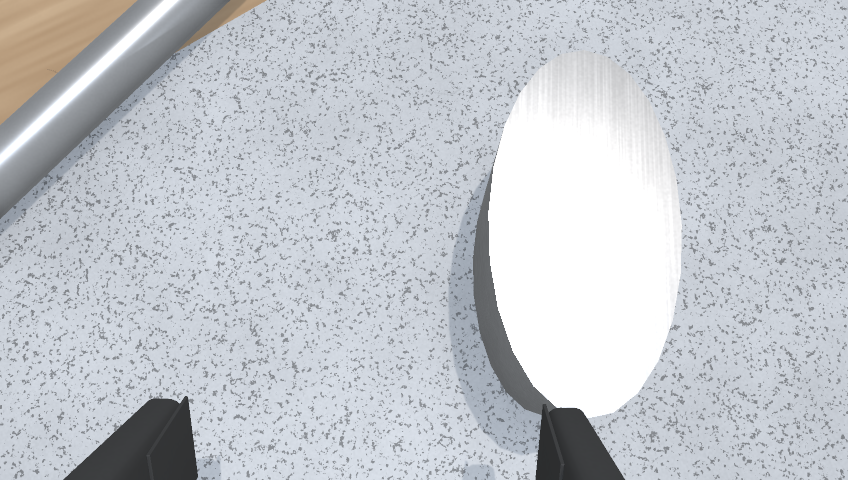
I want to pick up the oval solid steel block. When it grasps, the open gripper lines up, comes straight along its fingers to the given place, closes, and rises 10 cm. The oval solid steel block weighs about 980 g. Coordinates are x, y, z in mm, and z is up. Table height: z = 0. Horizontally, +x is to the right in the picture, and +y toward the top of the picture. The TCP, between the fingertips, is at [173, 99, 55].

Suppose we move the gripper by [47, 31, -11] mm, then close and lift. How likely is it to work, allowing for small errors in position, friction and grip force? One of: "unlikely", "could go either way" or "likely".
could go either way

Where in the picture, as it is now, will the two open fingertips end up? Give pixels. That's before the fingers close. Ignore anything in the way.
[444, 283] and [740, 289]

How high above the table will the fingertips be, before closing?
44 mm
